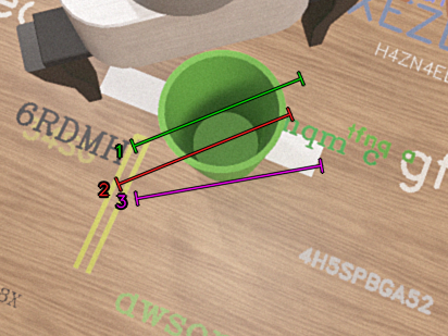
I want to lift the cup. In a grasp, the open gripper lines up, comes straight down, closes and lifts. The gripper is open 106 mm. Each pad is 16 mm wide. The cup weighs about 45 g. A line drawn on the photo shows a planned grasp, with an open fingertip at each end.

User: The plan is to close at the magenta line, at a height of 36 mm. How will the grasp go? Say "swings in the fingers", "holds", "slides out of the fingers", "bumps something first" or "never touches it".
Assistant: slides out of the fingers
